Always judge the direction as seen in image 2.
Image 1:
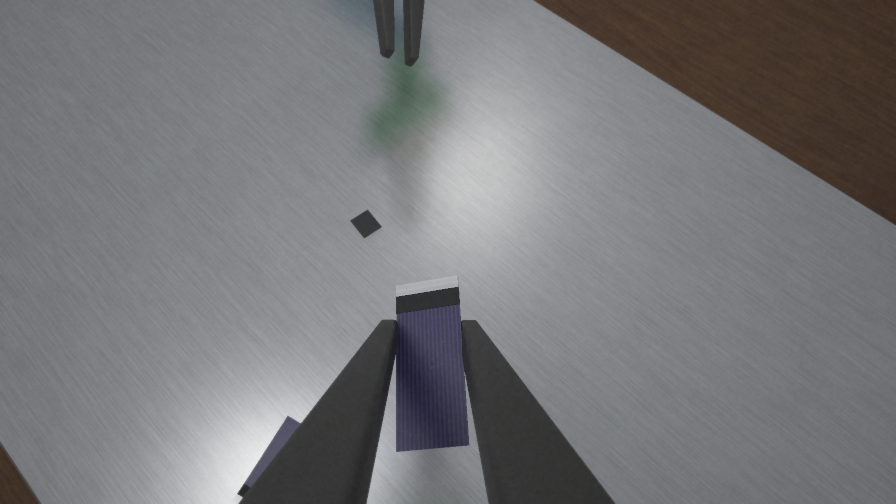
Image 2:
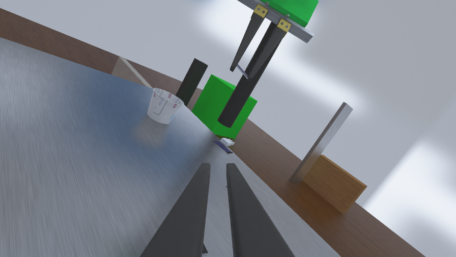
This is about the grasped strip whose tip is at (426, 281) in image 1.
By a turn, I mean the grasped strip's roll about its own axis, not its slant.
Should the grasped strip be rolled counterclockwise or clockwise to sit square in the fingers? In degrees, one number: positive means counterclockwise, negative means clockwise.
+18
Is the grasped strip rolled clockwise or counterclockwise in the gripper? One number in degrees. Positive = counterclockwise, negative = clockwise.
-18
